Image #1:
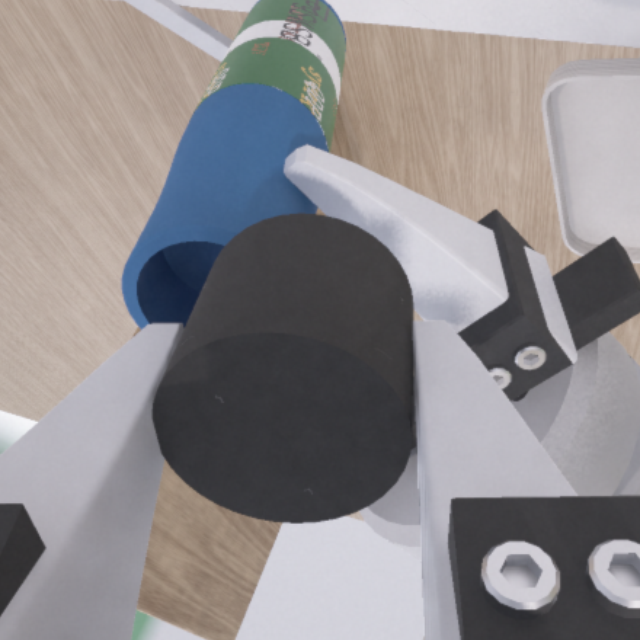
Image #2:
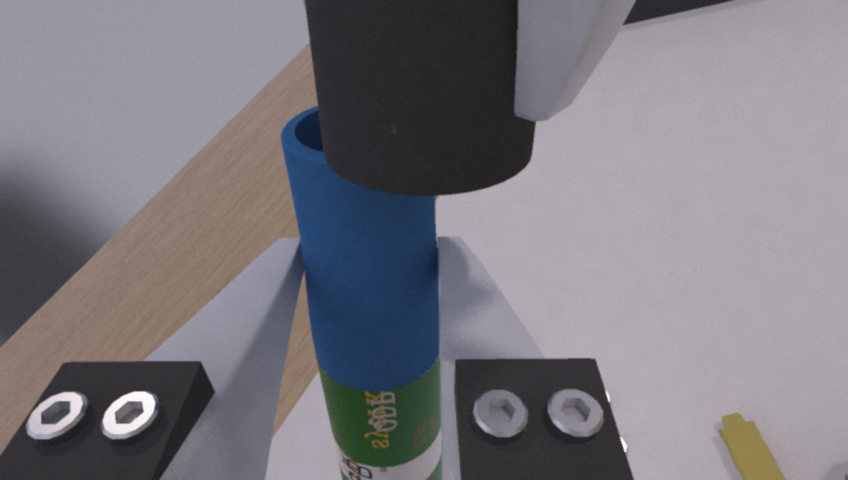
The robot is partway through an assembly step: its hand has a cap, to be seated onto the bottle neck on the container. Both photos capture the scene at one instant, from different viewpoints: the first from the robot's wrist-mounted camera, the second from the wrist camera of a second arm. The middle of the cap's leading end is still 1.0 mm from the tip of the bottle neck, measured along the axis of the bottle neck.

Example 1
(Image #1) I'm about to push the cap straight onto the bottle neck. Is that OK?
No. Swing the cap's tail end 2° right, pivoting on its leading end. Move the cap 16.0 mm left and 4.9 mm away from the camera. Then slide it straight on.

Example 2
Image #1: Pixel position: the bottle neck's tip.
(207, 301)

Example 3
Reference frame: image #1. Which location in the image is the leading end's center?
(311, 305)

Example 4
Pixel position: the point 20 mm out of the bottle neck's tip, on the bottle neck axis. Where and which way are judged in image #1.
(179, 385)

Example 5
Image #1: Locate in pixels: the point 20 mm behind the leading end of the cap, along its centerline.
(293, 386)

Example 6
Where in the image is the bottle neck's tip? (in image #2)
(358, 125)

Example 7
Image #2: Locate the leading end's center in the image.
(427, 147)

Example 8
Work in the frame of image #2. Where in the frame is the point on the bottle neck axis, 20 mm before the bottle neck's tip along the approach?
(346, 4)

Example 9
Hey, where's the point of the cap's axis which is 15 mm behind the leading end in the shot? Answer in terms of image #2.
(427, 49)

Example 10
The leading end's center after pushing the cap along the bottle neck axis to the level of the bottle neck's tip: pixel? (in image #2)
(428, 153)

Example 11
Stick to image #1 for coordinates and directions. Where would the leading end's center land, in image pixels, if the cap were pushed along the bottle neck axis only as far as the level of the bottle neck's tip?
(311, 301)
